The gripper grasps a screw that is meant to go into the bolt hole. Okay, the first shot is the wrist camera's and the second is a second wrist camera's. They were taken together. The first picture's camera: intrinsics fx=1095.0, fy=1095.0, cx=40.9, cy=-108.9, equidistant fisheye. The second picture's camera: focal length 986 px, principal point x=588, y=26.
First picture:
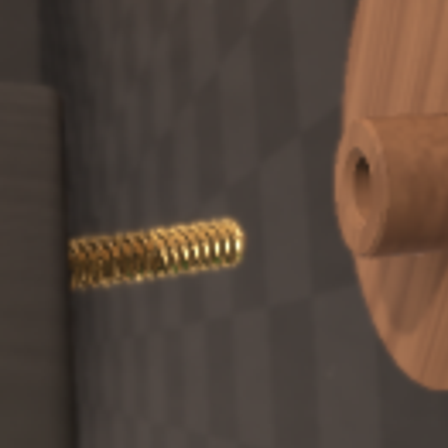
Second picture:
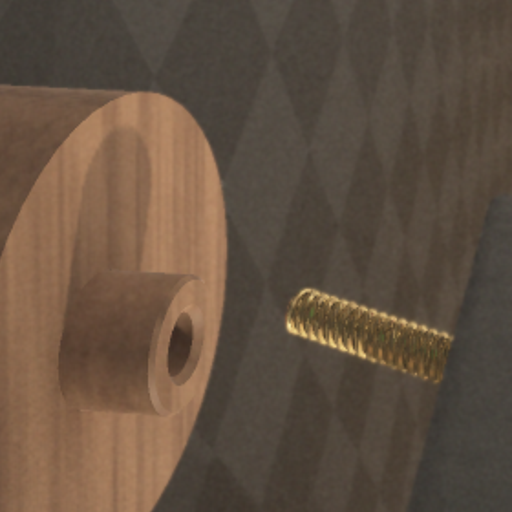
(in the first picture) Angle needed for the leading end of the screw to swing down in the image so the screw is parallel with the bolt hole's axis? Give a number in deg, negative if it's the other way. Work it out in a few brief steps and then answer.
Leading end at x=233, y=242
10 mm back along its center line: x=125, y=257
If it were straight, that would be at x=113, y=246
The difference has a component of 11.1 px down in the image
At about 12.34 px/mm, that's 11.1 / 12.34 = 0.9 mm
Its rear end leans asin(0.9 / 10) = 5° that way, so its leading end points up in the image
Final answer: +5

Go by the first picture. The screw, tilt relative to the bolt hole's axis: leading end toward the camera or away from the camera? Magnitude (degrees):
Away, 18°

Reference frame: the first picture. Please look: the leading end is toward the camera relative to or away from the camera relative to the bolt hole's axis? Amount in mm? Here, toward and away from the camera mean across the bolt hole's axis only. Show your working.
The first picture: leading end at x=233, y=242, bolt hole at x=356, y=188
The second picture: leading end at x=298, y=309, bolt hole at x=186, y=344
Let g be the gap along the axis, d the offset away from the first picture's camera, and s the offset downward in the first picture
s ≈ 4.0 mm
In the first picture it looks 10.3 mm out along the axis: 0.94 g + 0.35 d - 0.01 s = 10.3
In the second picture it looks -3.4 mm across the axis (down is positive): -0.86 d - 0.51 s = -3.4
Solving: g = 10.4 mm, d = 1.6 mm
Final answer: Away, 1.6 mm

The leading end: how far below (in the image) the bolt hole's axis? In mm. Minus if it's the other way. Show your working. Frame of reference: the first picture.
Leading end at x=233, y=242, bolt hole at x=356, y=188
Gap along the axis ≈ 10.5 mm
Pushed straight in, it lands at x=352, y=235
Its miss has a component of 46.8 px down in the image
Scale that way ≈ 11.74 px/mm
Offset = 46.8 / 11.74 = 4.0 mm
Final answer: +4.0

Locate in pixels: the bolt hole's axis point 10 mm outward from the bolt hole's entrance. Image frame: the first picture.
x=242, y=193

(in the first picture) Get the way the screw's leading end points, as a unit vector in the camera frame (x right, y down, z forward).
[0.92, 0.02, 0.39]

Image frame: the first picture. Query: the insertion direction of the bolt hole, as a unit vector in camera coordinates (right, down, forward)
[1.00, 0.02, 0.07]

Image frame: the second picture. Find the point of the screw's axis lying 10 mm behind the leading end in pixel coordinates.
x=397, y=343

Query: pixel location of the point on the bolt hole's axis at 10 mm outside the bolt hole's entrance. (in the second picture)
x=297, y=351

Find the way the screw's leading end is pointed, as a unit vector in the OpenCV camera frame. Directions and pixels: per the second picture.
[-0.92, -0.17, 0.35]

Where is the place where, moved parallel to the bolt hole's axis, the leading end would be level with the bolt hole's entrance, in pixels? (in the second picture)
x=181, y=302

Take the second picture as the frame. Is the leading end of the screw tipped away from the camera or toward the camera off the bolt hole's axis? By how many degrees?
Away, 14°
